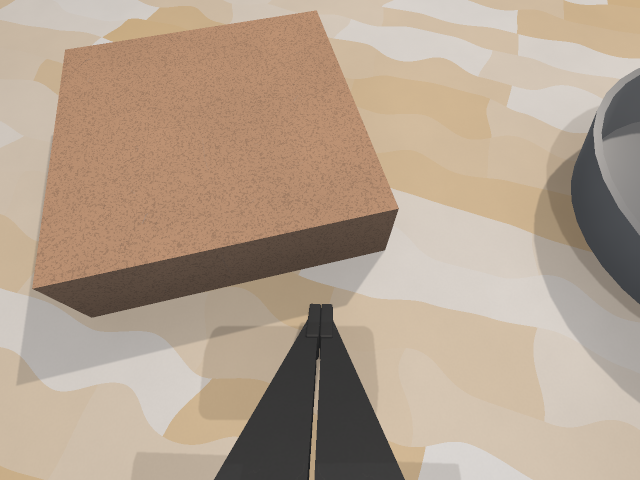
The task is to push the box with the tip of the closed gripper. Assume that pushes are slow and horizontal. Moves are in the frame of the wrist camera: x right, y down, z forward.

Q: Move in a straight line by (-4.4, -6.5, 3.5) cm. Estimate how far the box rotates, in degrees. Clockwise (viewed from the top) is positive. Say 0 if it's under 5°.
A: 0

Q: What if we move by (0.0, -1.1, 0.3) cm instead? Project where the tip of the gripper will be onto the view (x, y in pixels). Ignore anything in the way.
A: (321, 288)
